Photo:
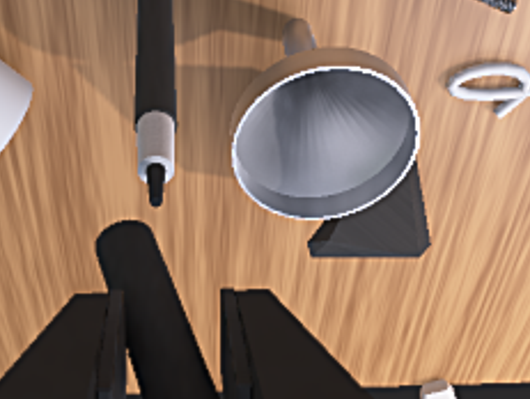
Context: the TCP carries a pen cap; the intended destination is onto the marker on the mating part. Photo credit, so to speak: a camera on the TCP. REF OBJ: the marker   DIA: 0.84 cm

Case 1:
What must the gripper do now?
Tilt the pen cap's rear end 14.9 degrees to the left, pivoting on its leading end. Shift the pen cap 6.2 mm to the right and 5.9 mm toward the viewer. Then slide it straight on.
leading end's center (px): [124, 242]
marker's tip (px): [155, 202]
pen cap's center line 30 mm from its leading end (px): [164, 353]
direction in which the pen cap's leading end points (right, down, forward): [-0.29, -0.70, 0.66]
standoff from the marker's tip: 5.5 mm
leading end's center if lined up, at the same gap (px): [156, 221]
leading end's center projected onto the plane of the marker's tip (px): [125, 223]
